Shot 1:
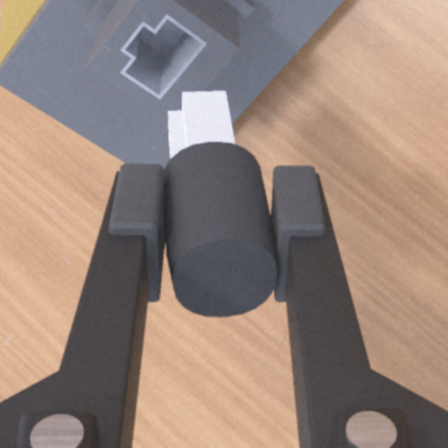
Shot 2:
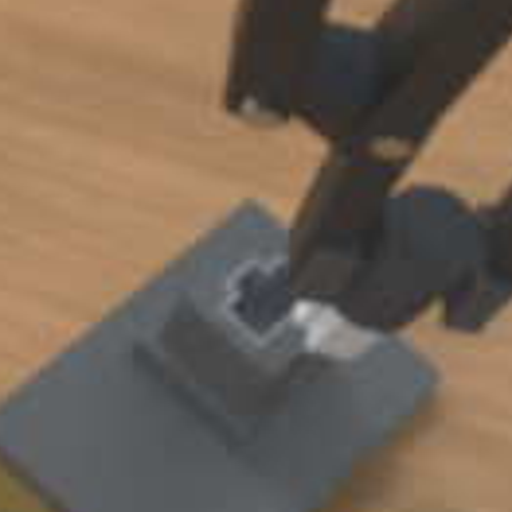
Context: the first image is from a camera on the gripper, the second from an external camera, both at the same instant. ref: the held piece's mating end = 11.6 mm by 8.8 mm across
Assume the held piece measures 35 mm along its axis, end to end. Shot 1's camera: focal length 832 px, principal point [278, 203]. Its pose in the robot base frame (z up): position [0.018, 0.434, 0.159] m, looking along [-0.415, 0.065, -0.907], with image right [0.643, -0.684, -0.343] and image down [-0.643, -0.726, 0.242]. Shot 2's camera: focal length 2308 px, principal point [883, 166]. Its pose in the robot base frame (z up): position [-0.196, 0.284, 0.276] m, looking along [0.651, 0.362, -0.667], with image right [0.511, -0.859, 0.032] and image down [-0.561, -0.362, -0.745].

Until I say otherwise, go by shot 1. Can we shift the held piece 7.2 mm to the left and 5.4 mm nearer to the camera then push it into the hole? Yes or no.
No. Swing the held piece's back end 5.8° to the left and 4.0° nearer to the camera, pivoting on its leading end. Turn it 37.3° clockwise, as seen from its back end. Then make that move, and slide it straight in.
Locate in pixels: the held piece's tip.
[203, 122]
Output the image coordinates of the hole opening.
[163, 58]
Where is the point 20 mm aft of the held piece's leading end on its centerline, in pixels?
[214, 203]
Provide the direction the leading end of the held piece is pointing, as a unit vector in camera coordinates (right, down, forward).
[-0.14, -0.64, 0.76]
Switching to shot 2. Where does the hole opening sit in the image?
[270, 299]
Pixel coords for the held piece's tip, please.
[332, 317]
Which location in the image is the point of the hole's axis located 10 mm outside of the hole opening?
[289, 270]
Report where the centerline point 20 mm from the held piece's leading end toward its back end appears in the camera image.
[387, 270]
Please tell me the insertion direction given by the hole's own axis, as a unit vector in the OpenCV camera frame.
[-0.47, 0.46, 0.76]
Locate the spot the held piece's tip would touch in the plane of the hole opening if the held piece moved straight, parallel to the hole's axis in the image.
[312, 345]
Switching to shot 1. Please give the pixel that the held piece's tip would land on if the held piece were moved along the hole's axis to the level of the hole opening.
[205, 92]
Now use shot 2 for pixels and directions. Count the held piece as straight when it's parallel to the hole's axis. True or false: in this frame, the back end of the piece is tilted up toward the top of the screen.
False
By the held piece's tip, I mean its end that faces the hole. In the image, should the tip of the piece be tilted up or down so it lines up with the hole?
down
